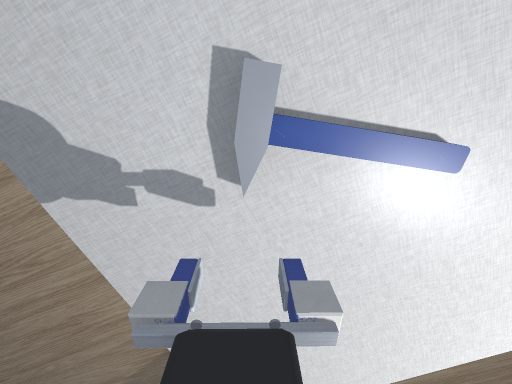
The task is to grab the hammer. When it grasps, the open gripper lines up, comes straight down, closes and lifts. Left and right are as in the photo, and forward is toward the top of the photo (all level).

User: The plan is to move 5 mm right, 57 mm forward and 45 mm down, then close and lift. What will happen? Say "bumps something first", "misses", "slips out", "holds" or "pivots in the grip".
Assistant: holds
